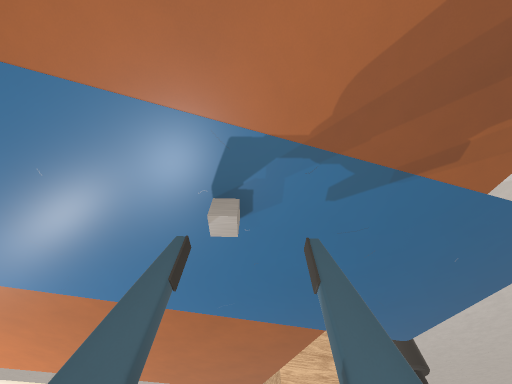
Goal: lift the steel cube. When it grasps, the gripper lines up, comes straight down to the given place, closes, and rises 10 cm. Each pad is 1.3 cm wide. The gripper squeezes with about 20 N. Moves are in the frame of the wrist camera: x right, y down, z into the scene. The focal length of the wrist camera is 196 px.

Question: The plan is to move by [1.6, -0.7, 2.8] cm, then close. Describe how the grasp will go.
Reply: A finger hits the steel cube on the way in.

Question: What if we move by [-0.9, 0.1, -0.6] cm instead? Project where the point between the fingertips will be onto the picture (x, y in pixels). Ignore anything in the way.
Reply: [234, 245]

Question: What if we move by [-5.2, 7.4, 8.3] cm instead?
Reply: [205, 288]

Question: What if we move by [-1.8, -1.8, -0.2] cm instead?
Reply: [221, 218]

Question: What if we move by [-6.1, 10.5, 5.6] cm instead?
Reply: [189, 332]
